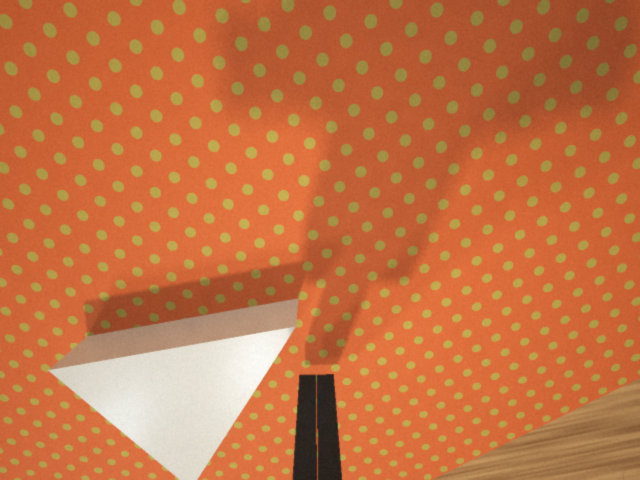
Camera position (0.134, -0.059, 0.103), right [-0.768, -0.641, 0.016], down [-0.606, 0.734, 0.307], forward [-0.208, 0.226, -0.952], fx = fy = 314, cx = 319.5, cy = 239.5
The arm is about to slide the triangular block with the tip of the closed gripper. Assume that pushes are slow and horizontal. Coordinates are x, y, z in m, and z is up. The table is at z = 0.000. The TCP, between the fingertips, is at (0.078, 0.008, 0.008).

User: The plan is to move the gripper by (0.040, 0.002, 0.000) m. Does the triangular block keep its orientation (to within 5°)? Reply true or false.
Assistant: false
